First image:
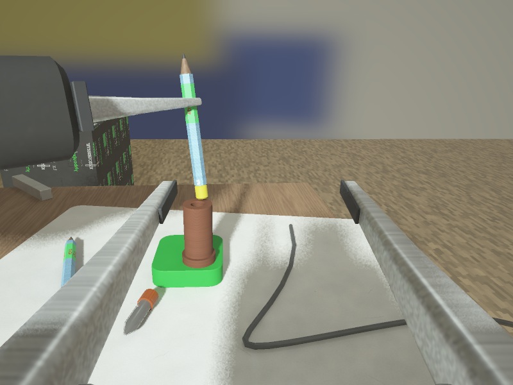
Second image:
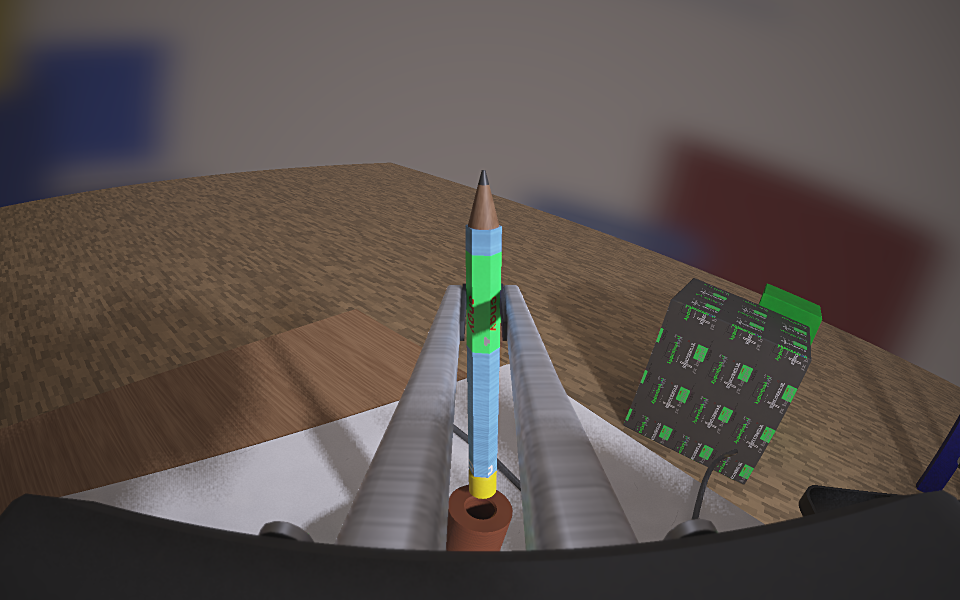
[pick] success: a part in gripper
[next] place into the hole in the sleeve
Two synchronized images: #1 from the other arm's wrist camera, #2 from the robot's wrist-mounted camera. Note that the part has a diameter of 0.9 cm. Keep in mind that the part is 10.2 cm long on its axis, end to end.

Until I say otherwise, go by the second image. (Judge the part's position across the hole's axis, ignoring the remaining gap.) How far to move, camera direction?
4 mm toward the camera.
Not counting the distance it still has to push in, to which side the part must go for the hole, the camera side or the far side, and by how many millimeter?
To the camera side, 4 mm.
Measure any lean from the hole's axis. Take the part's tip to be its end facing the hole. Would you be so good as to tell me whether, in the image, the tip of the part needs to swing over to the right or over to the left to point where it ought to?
It needs to swing 10° over to the left.
